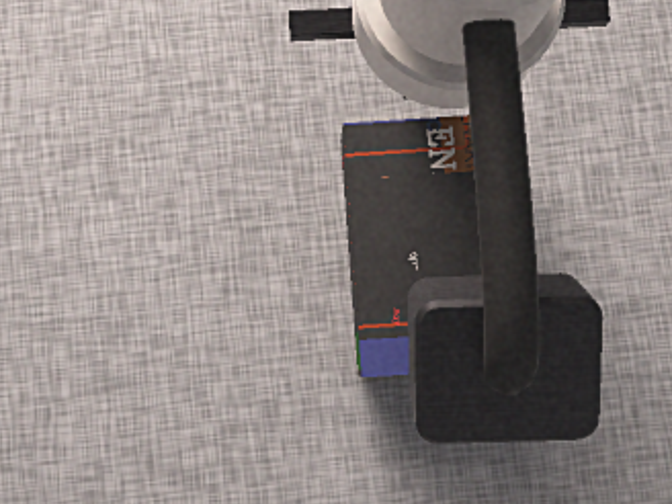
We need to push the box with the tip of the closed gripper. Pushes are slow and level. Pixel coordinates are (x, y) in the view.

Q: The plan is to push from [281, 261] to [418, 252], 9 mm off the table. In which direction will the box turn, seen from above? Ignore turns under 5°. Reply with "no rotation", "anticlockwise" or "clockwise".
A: no rotation
